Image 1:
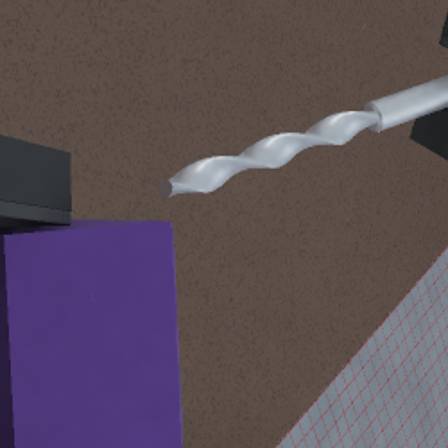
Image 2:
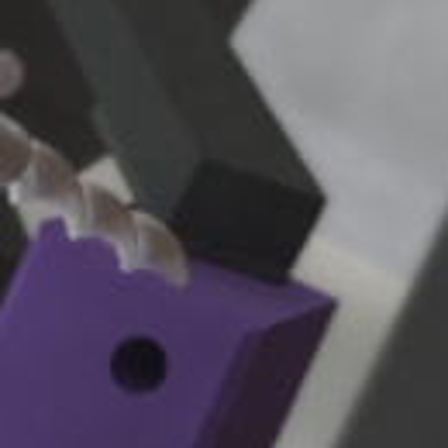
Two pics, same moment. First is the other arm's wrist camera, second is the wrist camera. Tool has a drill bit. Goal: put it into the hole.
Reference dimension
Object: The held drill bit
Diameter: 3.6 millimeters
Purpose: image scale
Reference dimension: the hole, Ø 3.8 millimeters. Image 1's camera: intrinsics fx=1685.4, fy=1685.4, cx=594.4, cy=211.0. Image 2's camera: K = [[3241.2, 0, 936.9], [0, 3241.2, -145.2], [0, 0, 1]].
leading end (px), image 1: [165, 190]
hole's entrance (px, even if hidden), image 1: [117, 274]
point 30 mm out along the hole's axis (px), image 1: [336, 249]
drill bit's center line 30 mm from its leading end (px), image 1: [386, 112]
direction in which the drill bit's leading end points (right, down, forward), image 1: [-0.69, 0.31, -0.66]
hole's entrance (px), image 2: [138, 365]
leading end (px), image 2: [169, 264]
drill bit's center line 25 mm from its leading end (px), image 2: [19, 168]
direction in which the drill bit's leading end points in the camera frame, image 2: [0.10, 0.33, 0.94]
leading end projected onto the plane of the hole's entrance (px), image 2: [204, 255]
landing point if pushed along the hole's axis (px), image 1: [108, 193]
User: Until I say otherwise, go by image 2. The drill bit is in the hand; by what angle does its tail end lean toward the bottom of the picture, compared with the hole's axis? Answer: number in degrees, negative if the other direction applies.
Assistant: -16.2
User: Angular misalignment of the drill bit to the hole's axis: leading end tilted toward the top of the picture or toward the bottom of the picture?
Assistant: down
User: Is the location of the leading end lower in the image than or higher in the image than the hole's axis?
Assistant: higher
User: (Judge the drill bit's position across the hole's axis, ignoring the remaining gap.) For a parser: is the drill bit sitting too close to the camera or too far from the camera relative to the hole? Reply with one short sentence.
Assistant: It is too close to the camera.
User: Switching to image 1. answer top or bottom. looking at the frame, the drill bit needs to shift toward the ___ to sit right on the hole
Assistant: bottom
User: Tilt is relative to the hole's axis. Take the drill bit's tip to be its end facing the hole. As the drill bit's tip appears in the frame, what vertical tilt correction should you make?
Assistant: Tip tilted up
